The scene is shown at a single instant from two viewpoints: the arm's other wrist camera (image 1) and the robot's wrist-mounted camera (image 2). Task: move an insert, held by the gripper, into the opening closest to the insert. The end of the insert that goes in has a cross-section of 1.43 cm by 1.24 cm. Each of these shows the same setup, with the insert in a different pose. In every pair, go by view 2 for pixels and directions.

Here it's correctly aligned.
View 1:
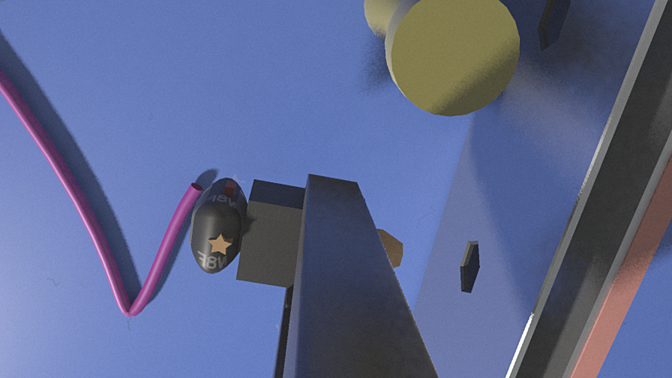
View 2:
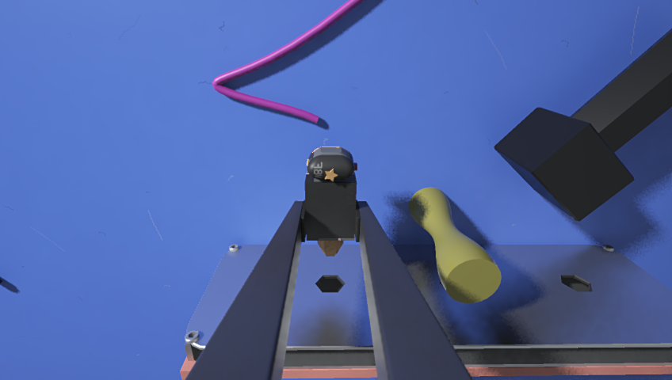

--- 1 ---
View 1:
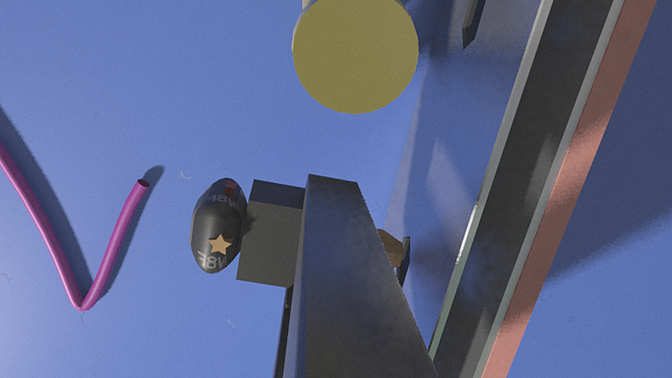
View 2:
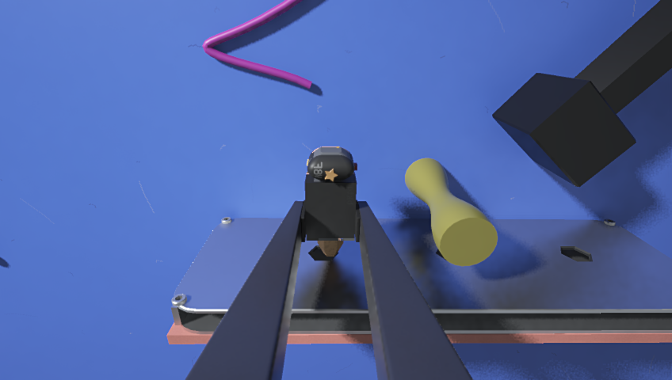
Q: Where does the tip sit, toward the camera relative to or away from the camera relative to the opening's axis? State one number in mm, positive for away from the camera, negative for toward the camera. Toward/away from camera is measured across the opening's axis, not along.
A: -3.6
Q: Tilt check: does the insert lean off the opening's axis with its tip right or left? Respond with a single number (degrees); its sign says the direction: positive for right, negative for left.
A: 0
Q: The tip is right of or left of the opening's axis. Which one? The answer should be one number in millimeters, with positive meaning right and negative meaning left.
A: 3.9
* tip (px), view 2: (330, 253)
